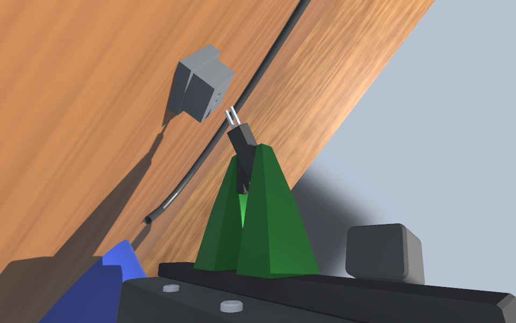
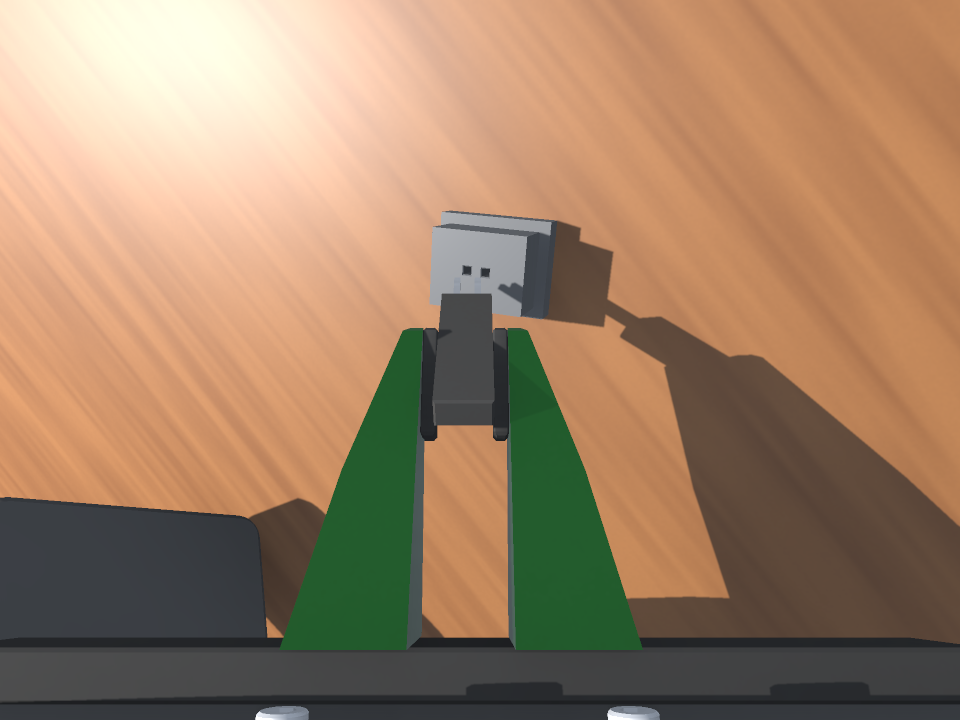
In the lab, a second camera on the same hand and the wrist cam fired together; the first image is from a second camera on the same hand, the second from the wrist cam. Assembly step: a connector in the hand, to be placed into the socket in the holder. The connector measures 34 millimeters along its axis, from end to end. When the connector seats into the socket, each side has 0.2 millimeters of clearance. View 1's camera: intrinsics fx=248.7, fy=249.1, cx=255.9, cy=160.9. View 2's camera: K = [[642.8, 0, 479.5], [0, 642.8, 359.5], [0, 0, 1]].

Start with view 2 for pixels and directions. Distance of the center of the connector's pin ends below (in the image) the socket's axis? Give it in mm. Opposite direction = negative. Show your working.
Tip at (467, 280), socket at (476, 271)
Gap along the axis ≈ 5.5 mm
Pushed straight in, it lands at (478, 275)
Its miss has a component of 4.3 px toward the bottom of the picture
Scale that way ≈ 5.6 px/mm
Offset = 4.3 / 5.6 = 0.8 mm
So: 0.8

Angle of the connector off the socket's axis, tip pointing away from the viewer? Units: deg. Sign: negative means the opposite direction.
9

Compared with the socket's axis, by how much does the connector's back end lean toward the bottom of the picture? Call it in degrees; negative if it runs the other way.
27
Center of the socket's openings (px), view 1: (217, 98)
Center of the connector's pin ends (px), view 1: (228, 108)
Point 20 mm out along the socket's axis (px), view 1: (260, 130)
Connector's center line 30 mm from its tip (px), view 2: (464, 394)
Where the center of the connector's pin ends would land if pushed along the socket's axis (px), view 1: (216, 99)
